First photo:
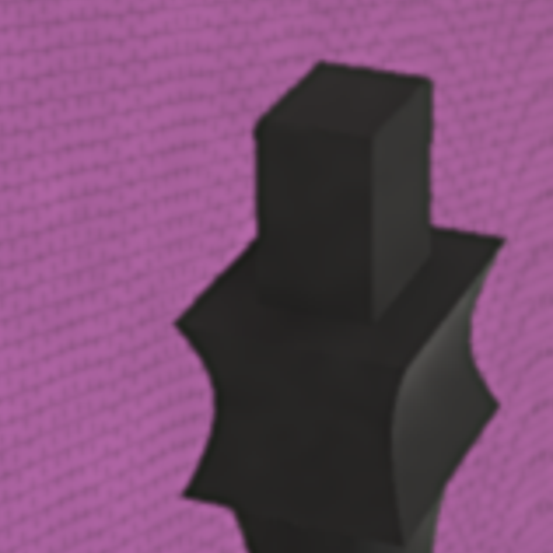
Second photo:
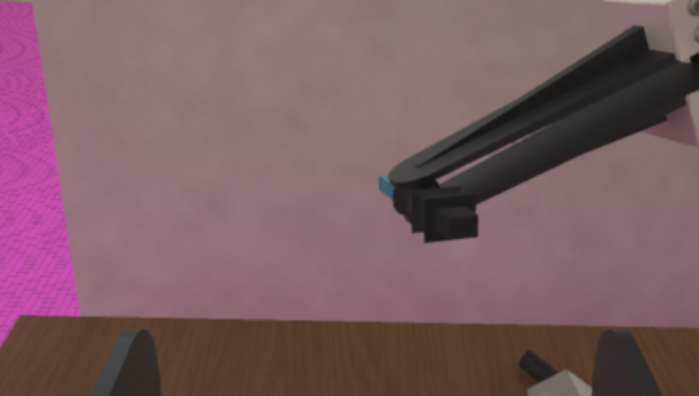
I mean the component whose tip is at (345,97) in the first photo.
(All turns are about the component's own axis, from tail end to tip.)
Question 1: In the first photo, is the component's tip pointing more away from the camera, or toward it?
Toward
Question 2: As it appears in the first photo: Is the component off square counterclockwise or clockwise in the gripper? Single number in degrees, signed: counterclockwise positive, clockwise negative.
-22
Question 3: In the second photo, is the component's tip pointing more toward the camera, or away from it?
Toward
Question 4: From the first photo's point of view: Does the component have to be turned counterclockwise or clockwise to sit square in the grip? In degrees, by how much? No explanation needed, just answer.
22° counterclockwise
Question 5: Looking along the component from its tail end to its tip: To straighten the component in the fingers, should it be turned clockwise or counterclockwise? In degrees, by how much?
22° clockwise
